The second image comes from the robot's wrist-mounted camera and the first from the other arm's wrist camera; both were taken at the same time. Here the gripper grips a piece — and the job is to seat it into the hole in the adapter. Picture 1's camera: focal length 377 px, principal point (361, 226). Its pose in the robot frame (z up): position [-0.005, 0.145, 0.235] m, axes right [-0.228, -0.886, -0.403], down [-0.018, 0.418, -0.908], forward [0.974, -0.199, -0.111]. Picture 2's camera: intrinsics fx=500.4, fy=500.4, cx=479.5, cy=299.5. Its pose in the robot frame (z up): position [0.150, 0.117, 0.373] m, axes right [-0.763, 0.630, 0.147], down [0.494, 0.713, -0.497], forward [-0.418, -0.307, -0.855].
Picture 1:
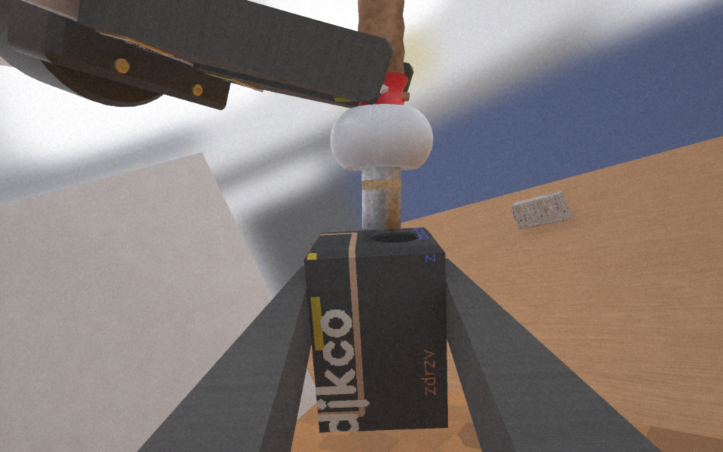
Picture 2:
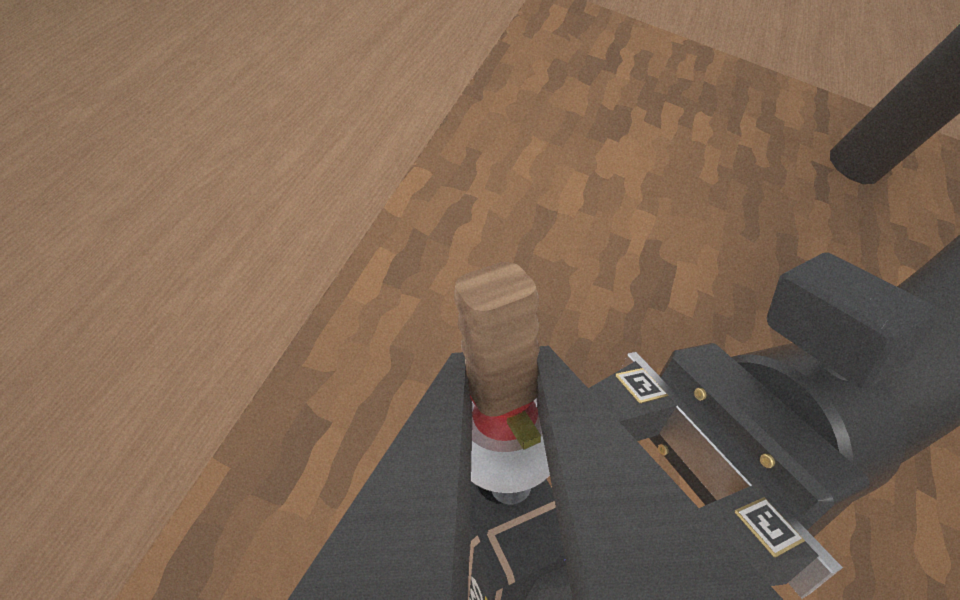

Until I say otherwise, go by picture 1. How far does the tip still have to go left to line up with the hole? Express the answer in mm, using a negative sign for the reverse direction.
-4.3
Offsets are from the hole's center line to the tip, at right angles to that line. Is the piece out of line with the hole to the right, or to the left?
left
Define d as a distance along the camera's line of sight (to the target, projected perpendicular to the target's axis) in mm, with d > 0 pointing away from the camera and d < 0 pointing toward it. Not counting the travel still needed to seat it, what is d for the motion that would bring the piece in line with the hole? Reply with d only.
1.6
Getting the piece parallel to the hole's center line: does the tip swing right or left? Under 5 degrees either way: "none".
none
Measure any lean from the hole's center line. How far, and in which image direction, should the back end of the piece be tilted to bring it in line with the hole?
2° to the left
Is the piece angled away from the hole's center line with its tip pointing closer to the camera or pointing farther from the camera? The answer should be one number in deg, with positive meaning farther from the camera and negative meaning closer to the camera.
-7
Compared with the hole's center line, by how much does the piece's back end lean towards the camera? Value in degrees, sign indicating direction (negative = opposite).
-7
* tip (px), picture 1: (381, 229)
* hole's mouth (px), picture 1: (395, 237)
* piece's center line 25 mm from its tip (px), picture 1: (381, 148)
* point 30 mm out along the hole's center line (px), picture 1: (391, 140)
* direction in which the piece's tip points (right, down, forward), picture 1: [0.01, 1.00, 0.07]
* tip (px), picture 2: (510, 486)
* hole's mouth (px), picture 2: (499, 480)
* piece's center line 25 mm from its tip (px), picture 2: (506, 437)
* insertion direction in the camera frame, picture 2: [-0.05, 0.77, 0.64]
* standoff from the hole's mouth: 3.0 mm
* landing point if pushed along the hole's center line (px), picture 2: (509, 491)
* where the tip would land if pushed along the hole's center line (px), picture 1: (382, 238)
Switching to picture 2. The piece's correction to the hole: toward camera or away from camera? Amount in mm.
Away from camera, 2.8 mm.
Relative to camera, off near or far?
Near
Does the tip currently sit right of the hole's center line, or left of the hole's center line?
right
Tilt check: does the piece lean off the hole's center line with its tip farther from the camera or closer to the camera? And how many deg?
2 degrees farther
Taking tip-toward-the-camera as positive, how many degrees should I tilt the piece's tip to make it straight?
2 degrees
